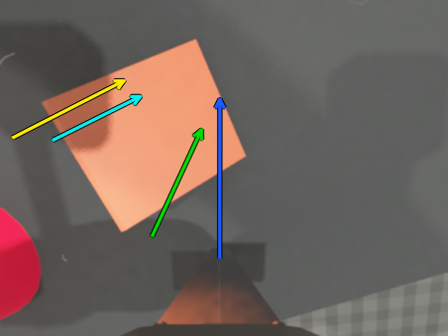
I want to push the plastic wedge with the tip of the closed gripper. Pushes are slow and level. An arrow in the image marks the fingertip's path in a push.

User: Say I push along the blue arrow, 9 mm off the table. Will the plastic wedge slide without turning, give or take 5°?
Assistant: No
